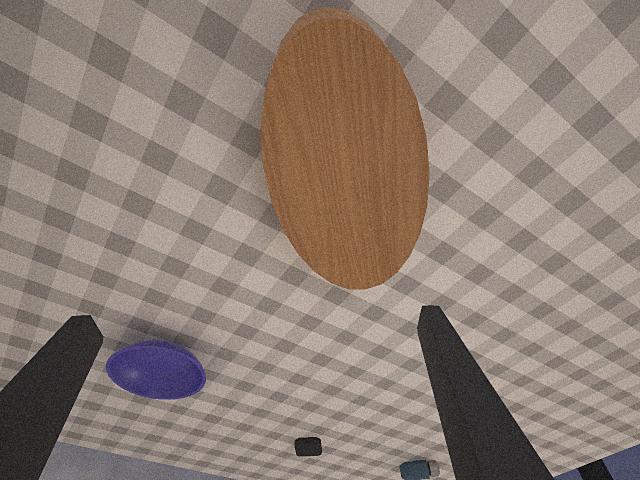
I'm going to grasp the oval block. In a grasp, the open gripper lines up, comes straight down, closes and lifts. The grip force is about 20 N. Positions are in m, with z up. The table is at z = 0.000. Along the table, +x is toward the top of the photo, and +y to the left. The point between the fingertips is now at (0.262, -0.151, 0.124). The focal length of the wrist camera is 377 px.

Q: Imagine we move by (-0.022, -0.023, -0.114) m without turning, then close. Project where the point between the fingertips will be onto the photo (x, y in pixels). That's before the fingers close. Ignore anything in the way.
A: (321, 193)

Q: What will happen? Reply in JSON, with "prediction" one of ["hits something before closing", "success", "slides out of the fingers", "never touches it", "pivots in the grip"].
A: {"prediction": "hits something before closing"}
